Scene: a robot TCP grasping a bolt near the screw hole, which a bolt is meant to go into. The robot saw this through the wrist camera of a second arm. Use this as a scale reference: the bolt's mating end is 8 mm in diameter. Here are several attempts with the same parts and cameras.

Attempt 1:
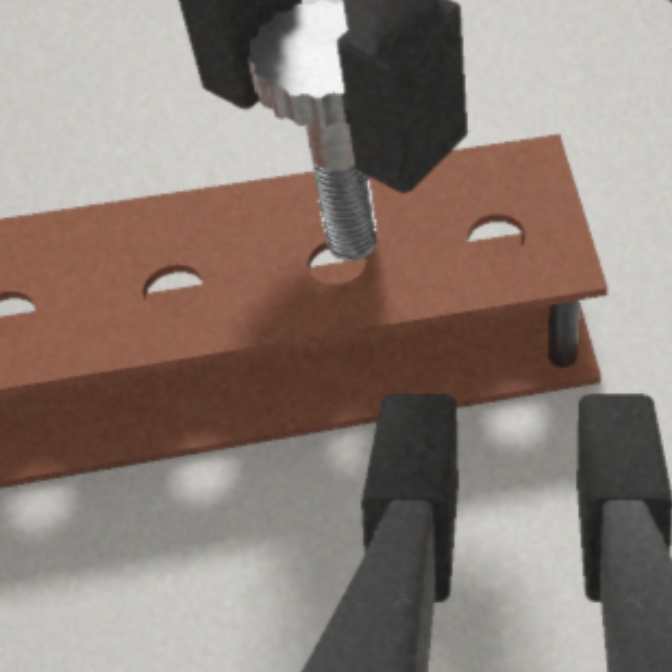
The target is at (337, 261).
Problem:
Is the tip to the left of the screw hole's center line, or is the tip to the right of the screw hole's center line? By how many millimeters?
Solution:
3 mm right

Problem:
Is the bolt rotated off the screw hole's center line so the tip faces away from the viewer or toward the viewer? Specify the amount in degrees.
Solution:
0 degrees

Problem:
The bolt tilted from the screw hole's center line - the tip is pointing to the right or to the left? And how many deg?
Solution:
0 degrees

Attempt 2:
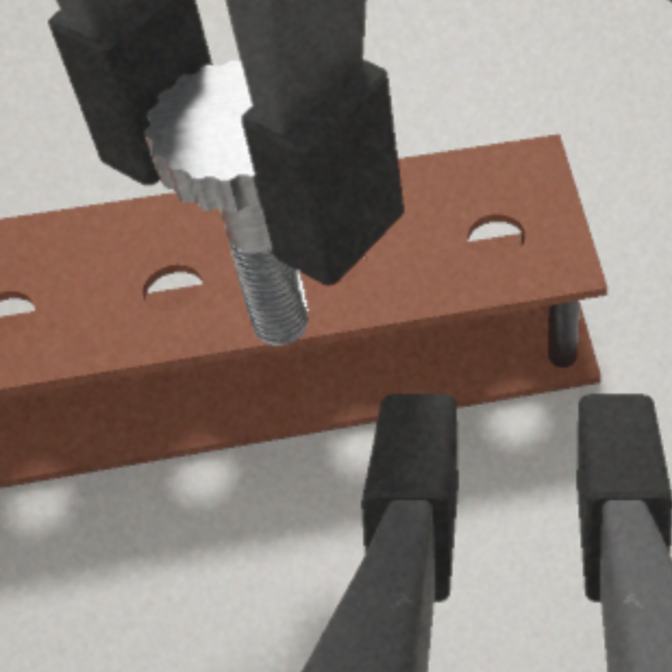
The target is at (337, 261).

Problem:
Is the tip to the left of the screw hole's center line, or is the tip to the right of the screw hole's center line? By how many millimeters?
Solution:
10 mm left

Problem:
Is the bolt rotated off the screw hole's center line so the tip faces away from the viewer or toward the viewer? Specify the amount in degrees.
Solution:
1 degree away

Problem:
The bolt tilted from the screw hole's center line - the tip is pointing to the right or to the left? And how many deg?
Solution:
0 degrees

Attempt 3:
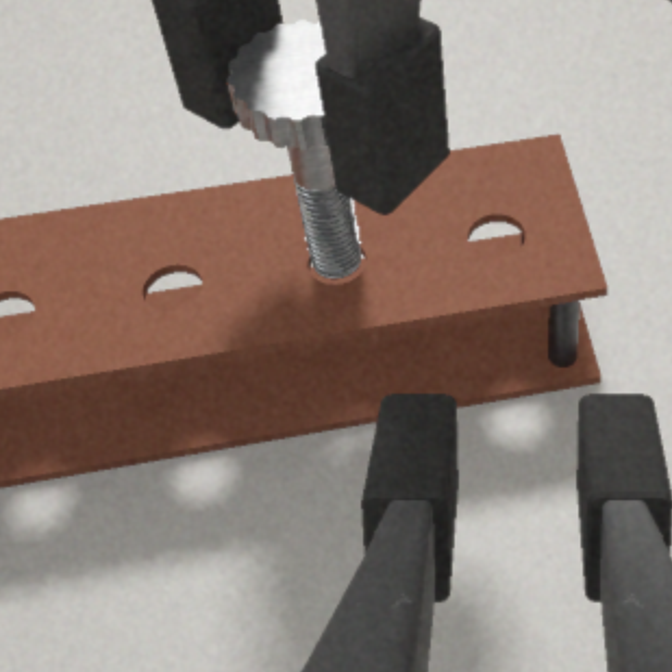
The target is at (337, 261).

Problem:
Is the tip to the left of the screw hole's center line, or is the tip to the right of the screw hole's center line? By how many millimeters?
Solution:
0 mm

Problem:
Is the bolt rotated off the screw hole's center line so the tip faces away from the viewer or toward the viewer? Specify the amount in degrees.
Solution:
0 degrees

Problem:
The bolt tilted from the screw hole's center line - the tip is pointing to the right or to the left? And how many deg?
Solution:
0 degrees

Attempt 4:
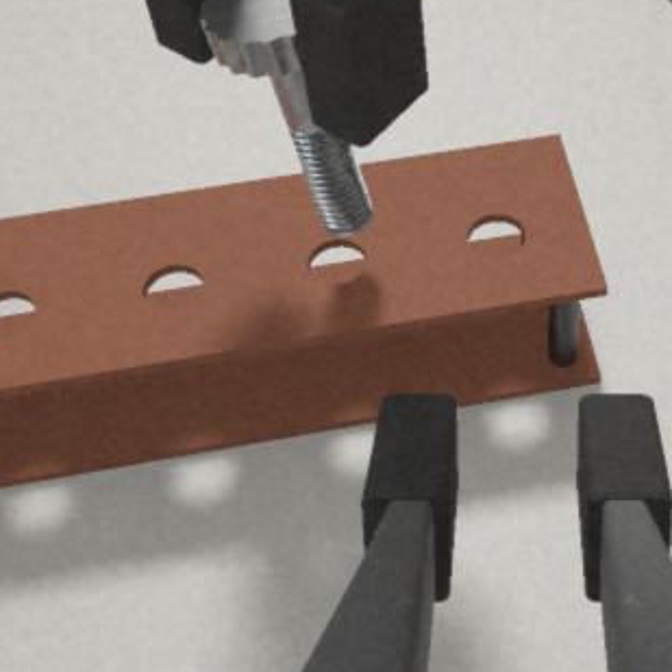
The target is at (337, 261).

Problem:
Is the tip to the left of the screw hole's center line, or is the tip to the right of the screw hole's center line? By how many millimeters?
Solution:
3 mm right

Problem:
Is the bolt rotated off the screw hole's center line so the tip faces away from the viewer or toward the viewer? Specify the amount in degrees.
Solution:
6 degrees toward

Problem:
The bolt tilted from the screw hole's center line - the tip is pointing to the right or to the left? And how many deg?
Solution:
7 degrees right

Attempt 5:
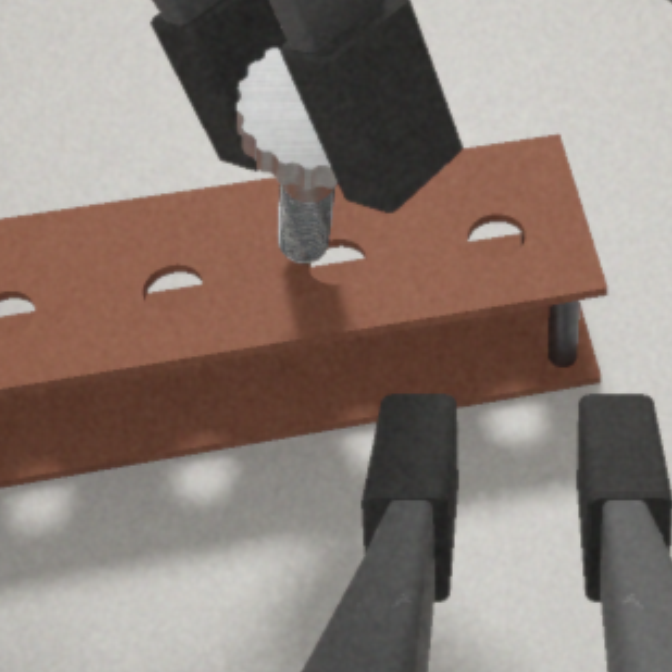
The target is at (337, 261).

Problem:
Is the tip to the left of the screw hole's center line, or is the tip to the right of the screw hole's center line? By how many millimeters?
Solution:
4 mm left

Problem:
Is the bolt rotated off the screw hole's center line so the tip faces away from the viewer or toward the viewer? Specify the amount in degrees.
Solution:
16 degrees away

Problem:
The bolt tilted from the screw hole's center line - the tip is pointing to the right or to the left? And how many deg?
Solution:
7 degrees left

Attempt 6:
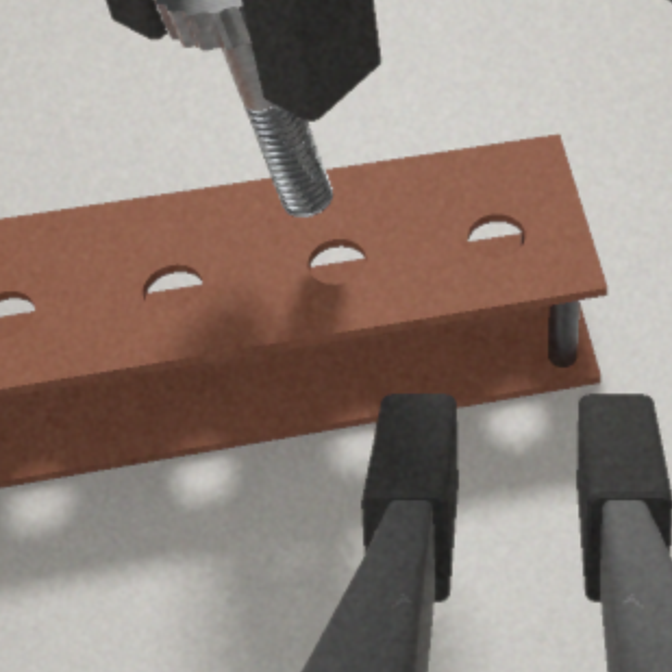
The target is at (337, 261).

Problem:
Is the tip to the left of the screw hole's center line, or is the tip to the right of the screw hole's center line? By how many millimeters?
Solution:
2 mm left

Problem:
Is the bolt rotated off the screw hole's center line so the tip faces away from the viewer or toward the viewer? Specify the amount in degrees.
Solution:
8 degrees toward

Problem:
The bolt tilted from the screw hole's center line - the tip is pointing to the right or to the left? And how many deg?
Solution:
7 degrees right

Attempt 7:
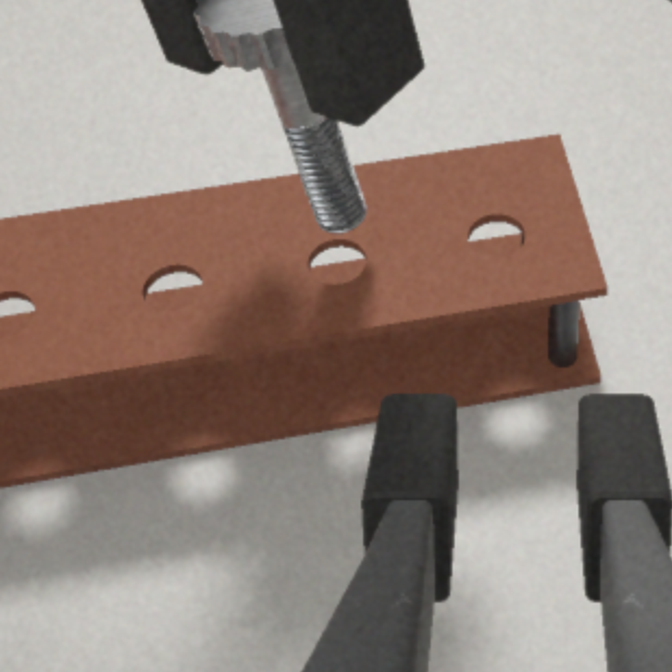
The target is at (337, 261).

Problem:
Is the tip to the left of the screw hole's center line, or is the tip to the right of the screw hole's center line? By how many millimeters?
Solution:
2 mm right

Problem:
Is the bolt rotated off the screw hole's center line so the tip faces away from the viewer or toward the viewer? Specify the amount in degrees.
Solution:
8 degrees toward

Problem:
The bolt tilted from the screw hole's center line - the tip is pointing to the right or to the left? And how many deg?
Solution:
7 degrees right

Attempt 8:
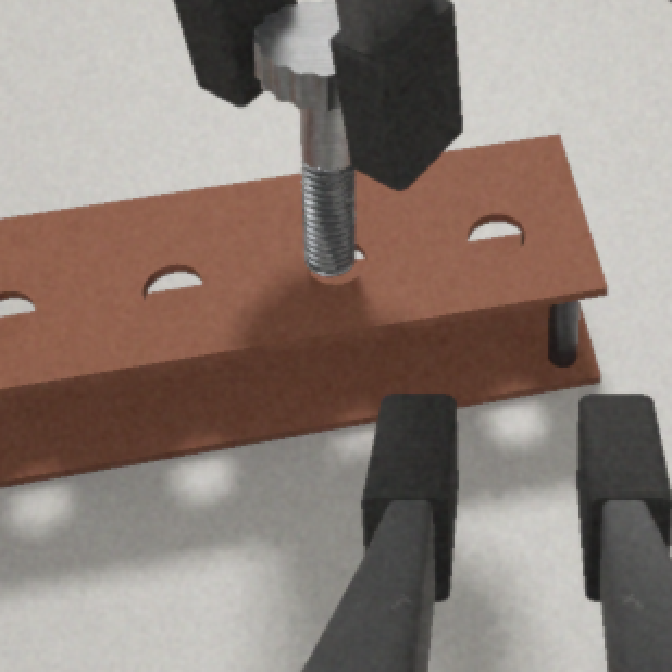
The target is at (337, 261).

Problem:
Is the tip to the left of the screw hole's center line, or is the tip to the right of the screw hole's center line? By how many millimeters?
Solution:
1 mm left

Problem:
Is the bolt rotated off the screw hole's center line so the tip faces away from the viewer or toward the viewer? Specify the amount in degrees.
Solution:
8 degrees toward

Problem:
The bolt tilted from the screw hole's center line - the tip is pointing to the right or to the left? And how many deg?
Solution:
8 degrees left
